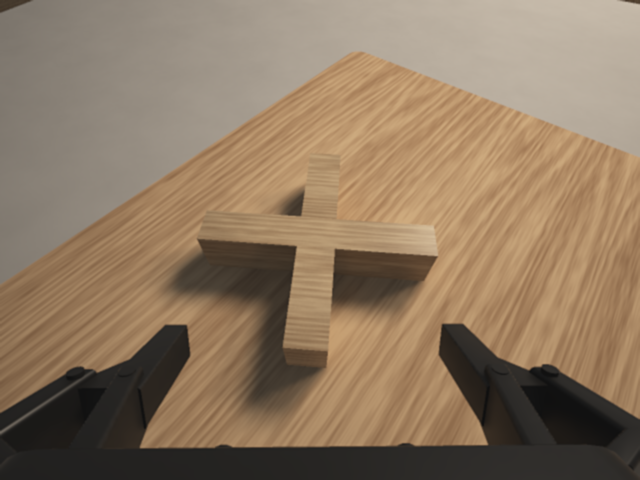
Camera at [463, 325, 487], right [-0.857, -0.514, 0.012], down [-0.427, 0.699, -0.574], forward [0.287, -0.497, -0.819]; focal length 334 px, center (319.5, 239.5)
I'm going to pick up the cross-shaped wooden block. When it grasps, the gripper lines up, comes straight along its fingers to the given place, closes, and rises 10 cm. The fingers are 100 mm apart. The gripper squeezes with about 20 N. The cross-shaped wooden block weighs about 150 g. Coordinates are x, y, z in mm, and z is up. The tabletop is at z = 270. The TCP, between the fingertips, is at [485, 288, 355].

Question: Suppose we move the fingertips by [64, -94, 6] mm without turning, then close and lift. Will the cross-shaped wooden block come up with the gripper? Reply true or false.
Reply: false
